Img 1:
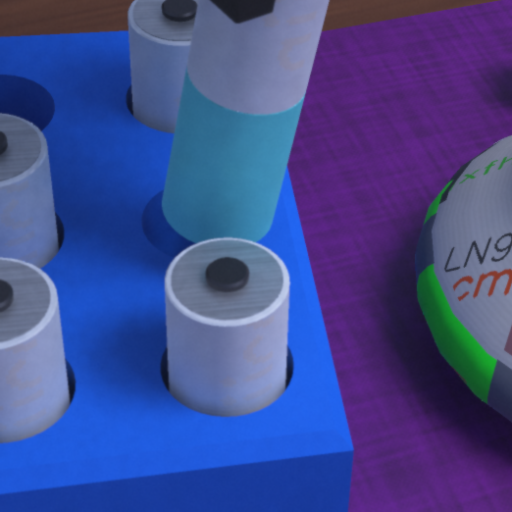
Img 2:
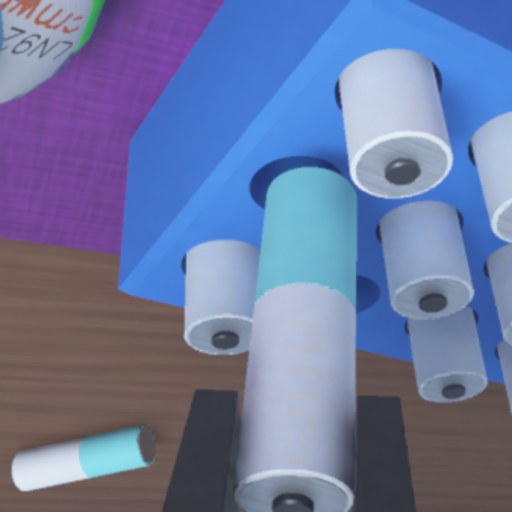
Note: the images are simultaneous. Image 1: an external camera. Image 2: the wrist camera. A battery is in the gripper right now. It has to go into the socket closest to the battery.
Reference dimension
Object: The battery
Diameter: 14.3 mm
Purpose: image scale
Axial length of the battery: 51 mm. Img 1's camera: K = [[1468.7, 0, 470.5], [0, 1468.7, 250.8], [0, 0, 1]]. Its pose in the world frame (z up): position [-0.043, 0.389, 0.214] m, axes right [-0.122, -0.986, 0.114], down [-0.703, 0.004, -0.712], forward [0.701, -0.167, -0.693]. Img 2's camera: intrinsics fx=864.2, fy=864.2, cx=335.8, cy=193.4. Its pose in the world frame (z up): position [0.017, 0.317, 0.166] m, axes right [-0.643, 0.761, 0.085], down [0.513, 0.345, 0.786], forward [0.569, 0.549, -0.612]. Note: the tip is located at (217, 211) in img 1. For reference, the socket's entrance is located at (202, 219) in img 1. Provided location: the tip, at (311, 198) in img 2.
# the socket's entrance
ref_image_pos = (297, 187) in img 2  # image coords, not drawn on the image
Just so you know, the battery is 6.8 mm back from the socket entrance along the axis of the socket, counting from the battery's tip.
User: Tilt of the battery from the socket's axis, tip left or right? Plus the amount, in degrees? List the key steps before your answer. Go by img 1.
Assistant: Tip at (217, 211)
20 mm back along its center line: (243, 93)
If it were straight, that would be at (216, 89)
The difference has a component of 26.7 px right
At about 8.45 px/mm, that's 26.7 / 8.45 = 3.2 mm
Its tail end leans asin(3.2 / 20) = 9° that way, so its tip points left
Answer: left, 9°
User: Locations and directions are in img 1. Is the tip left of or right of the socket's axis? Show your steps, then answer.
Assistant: Tip at (217, 211), socket at (202, 219)
Gap along the axis ≈ 6.8 mm
Pushed straight in, it lands at (217, 248)
Its miss has a component of 14.4 px right
Scale that way ≈ 7.6 px/mm
Offset = 14.4 / 7.6 = 1.9 mm
Answer: right
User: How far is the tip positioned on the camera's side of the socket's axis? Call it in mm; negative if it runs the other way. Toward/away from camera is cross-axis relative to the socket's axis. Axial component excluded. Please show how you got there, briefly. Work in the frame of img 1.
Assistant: Img 1: tip at (217, 211), socket at (202, 219)
Img 2: tip at (311, 198), socket at (297, 187)
Let g be the gap along the axis, d the offset away from img 1's camera, and s the offset to the right in img 1
s ≈ 1.9 mm
In img 1 it looks 1.1 mm out along the axis: 0.73 g + 0.69 d = 1.1
In img 2 it looks 2.2 mm across the axis (right is positive): -0.64 d - 0.76 s = 2.2
Solving: g = 6.9 mm, d = -5.7 mm
Answer: +5.7
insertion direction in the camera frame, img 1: [-0.11, 0.71, 0.69]
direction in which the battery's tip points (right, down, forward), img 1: [-0.27, 0.69, 0.67]
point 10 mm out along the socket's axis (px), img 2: (300, 235)
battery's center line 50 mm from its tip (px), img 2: (293, 501)
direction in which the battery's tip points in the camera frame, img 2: [0.02, -0.71, 0.70]
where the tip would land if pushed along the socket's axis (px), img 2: (309, 165)
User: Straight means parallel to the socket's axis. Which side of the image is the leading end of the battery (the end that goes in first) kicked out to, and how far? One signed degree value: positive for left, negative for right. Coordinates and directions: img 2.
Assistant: -6°
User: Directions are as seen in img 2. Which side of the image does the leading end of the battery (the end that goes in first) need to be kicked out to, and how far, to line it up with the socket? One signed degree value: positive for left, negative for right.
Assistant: 6°
